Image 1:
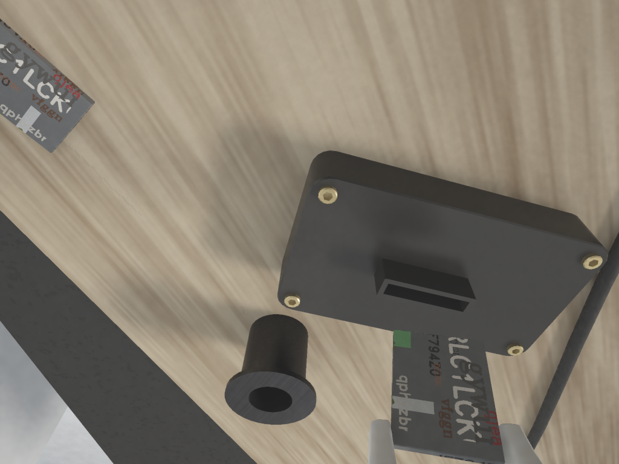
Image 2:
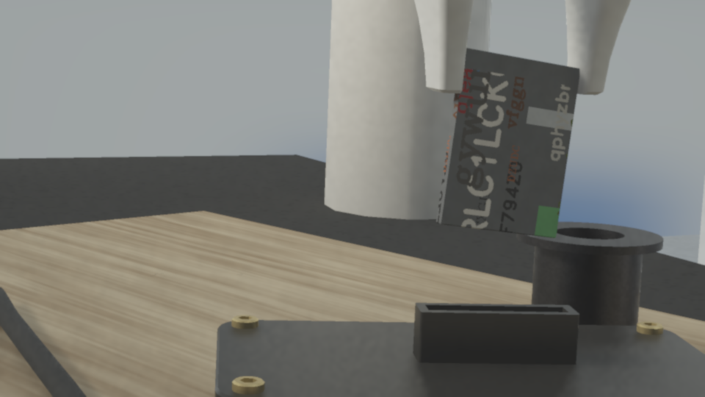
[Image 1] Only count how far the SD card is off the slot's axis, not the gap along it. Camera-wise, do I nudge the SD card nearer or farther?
nearer
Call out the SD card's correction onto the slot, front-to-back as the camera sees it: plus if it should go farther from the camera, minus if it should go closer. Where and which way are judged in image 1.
-1 mm
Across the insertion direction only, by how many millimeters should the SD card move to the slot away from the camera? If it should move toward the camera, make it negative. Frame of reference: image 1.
-1 mm
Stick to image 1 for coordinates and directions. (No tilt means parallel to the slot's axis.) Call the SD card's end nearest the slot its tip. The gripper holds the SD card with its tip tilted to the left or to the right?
The tip is tilted to the right.
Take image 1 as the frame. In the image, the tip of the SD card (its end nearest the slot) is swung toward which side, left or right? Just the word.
right
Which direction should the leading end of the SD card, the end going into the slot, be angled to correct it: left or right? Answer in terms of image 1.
left
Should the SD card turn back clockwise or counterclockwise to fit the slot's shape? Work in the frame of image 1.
clockwise
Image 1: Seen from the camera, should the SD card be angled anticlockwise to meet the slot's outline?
No
